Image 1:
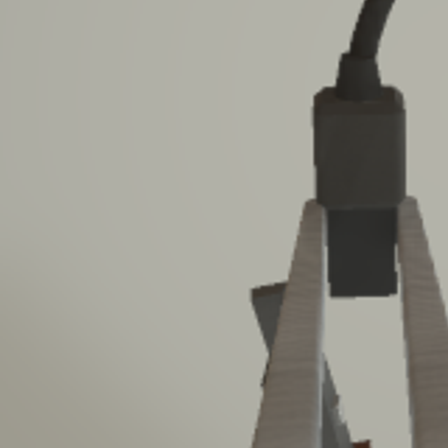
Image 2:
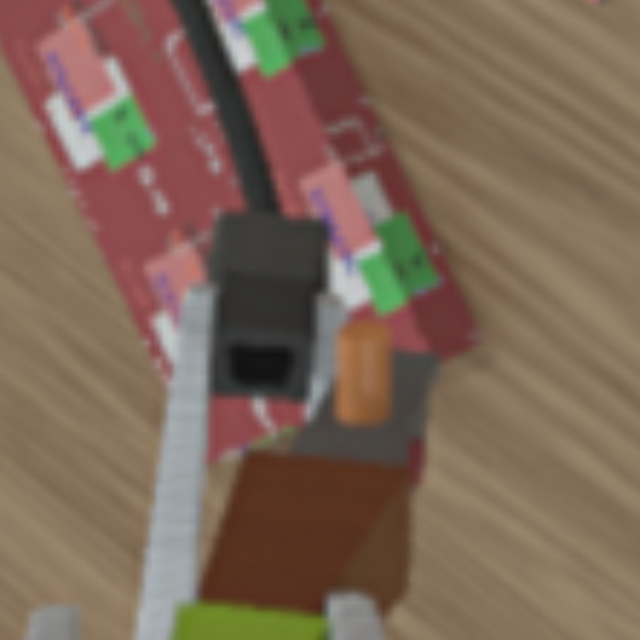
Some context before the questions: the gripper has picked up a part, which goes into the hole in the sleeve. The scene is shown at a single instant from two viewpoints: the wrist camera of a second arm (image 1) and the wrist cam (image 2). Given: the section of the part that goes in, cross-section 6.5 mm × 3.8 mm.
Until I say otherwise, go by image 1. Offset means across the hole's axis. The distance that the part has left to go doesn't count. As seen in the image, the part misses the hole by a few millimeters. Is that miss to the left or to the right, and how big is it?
To the left, 15.0 mm

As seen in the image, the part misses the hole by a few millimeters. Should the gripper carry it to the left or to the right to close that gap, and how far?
To the right, 15.0 mm

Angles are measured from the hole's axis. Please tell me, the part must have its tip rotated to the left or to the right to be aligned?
To the right.

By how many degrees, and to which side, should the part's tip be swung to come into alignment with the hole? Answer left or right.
13 degrees, right

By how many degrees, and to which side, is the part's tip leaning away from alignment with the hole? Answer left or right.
13 degrees, left
